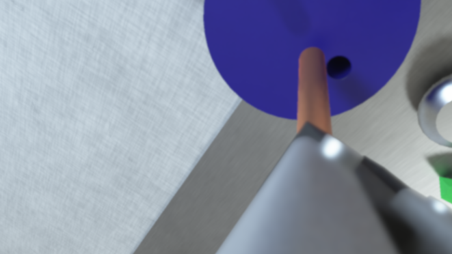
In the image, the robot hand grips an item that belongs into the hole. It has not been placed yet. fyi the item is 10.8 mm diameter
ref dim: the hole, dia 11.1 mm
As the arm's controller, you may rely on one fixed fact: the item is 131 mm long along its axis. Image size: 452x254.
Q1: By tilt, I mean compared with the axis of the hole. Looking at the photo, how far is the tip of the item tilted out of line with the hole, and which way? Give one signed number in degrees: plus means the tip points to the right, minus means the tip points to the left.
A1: -10°
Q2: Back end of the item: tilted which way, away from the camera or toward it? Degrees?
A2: Away from the camera, 4°
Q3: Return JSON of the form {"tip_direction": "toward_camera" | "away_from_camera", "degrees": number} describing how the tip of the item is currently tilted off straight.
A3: {"tip_direction": "toward_camera", "degrees": 4}
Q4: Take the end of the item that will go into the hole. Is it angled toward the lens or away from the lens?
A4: Toward the lens
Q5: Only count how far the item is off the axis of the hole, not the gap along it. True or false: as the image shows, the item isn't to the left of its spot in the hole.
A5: False
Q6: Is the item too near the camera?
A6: Yes
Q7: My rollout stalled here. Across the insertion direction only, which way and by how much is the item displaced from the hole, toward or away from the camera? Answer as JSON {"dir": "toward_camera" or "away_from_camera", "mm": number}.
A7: {"dir": "toward_camera", "mm": 5.0}
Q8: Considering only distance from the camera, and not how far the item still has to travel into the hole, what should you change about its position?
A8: Move it farther from the camera
